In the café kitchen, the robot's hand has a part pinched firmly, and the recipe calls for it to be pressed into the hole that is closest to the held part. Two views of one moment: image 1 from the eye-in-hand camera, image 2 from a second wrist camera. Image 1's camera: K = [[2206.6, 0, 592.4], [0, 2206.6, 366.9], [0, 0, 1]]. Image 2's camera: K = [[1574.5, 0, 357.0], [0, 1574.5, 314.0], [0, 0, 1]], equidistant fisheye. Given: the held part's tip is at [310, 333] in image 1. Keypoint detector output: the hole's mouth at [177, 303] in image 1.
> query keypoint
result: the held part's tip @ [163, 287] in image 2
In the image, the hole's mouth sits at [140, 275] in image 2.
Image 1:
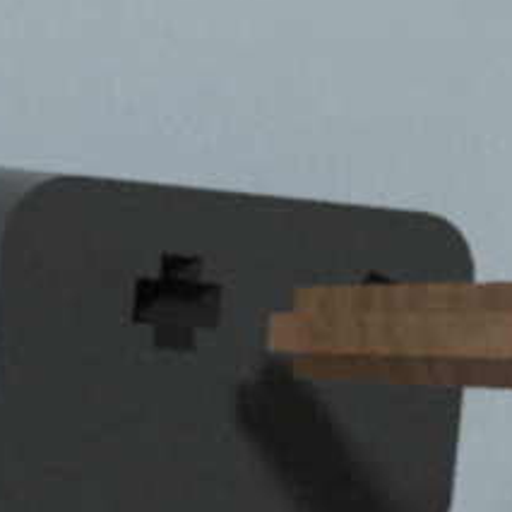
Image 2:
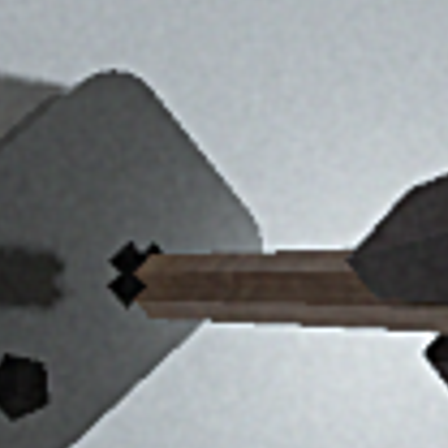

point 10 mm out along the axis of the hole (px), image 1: [226, 312]
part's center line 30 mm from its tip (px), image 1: [464, 335]
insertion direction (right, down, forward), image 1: [-0.62, -0.11, 0.78]
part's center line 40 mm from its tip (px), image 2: [317, 288]
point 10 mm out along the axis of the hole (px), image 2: [160, 275]
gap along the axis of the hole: 20.6 mm
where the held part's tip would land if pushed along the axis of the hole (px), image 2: [121, 286]
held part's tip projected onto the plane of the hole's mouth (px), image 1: [206, 312]

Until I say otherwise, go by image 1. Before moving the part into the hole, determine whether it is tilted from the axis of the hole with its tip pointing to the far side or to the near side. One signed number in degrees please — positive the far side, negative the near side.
+7

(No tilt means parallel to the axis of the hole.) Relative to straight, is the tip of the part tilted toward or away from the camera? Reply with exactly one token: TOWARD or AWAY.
AWAY

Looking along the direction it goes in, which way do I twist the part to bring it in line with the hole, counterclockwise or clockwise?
Twist it 3° clockwise.

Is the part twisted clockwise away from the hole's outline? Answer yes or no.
No

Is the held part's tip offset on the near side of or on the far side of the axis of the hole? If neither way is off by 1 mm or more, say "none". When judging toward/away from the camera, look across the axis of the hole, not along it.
far side

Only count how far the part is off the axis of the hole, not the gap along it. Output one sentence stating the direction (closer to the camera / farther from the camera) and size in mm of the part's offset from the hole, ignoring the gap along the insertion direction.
The part is 3.4 mm farther from the camera.

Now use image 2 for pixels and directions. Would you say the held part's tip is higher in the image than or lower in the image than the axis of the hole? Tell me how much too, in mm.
lower, 1.6 mm

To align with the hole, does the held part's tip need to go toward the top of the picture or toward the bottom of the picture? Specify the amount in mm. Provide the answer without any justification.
up, 1.6 mm

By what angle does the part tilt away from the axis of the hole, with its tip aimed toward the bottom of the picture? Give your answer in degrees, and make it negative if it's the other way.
0
